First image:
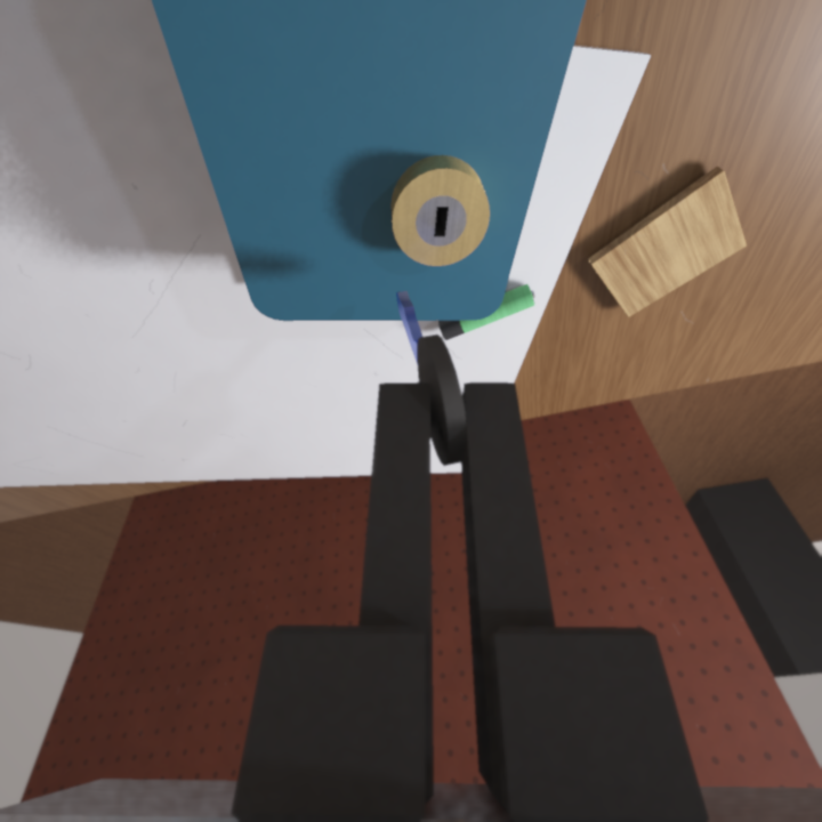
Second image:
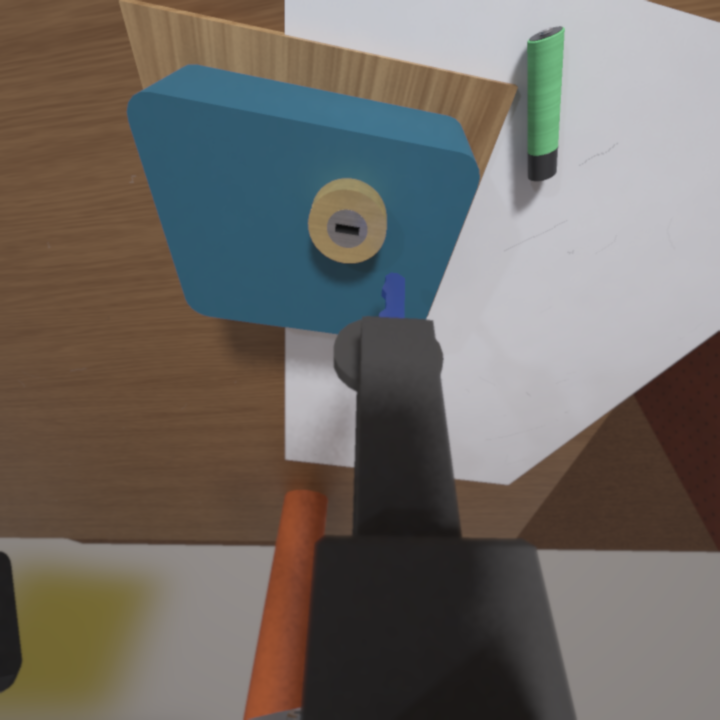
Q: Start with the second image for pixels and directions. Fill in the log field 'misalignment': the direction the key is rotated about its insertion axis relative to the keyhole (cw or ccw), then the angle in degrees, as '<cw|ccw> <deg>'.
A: ccw 5

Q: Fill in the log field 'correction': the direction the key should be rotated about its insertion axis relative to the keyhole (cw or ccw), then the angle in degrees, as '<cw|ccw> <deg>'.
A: cw 5

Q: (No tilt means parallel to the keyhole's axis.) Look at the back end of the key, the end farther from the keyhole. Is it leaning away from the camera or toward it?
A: Toward it

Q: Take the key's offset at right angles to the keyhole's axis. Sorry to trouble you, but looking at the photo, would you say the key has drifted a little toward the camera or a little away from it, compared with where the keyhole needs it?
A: away

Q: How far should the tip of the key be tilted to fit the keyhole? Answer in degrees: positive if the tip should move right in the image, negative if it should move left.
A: -3°

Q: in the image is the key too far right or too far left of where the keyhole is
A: too far right

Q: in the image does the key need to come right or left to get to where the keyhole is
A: left
